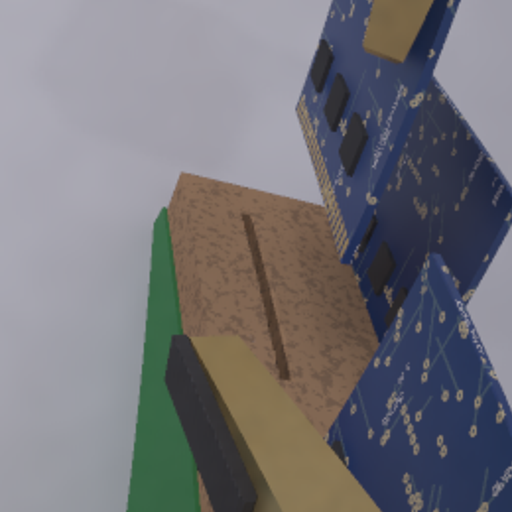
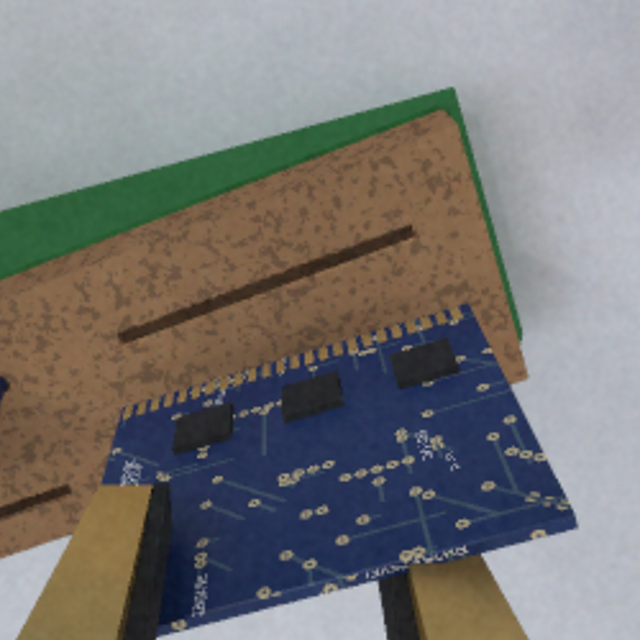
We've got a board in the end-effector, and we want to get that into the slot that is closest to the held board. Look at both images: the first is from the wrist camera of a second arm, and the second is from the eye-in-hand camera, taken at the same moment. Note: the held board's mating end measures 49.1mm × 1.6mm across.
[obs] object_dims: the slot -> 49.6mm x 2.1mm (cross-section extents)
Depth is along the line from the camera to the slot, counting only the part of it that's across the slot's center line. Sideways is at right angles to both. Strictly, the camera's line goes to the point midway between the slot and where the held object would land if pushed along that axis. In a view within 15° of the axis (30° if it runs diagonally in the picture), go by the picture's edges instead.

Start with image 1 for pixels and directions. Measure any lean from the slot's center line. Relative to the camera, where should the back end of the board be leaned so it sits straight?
Away from the camera
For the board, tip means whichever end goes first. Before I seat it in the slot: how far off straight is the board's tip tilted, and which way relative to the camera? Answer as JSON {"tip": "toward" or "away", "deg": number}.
{"tip": "away", "deg": 3}
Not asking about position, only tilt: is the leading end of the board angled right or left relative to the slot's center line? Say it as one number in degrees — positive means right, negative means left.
1
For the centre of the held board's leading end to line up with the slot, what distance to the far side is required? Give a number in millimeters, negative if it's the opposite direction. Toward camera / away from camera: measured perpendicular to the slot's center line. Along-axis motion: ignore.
-3.0
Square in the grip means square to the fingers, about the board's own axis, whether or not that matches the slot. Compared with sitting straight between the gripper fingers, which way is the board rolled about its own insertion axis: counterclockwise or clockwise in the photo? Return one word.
counterclockwise
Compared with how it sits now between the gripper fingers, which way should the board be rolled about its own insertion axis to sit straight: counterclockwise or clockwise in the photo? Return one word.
clockwise
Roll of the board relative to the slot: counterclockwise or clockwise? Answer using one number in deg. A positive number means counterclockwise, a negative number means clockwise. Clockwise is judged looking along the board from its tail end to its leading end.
-2
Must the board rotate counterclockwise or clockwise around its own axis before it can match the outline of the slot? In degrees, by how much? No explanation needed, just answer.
2 deg counterclockwise
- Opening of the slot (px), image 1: [265, 286]
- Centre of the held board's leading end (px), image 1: [319, 178]
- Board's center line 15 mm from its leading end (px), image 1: [348, 104]
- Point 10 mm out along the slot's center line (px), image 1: [285, 243]
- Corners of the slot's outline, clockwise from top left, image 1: [242, 211], [251, 213], [292, 379], [281, 377]
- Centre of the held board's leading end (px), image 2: [292, 361]
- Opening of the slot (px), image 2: [263, 287]
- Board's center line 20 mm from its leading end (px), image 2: [296, 437]
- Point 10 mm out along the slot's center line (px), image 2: [266, 314]
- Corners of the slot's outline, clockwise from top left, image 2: [117, 335], [411, 225], [415, 237], [122, 345]
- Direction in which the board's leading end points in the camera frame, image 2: [0.01, -0.44, 0.90]
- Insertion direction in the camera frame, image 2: [-0.04, -0.46, 0.89]
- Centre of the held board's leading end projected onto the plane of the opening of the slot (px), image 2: [281, 293]
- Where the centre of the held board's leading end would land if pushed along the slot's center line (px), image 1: [273, 281]
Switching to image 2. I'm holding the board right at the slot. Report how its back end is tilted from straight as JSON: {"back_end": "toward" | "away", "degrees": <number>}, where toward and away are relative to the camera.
{"back_end": "toward", "degrees": 2}
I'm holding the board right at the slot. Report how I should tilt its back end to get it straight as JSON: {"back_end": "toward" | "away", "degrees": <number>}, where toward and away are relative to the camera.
{"back_end": "away", "degrees": 2}
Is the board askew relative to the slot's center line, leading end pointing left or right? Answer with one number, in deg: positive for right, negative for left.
2
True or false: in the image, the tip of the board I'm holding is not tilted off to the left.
True
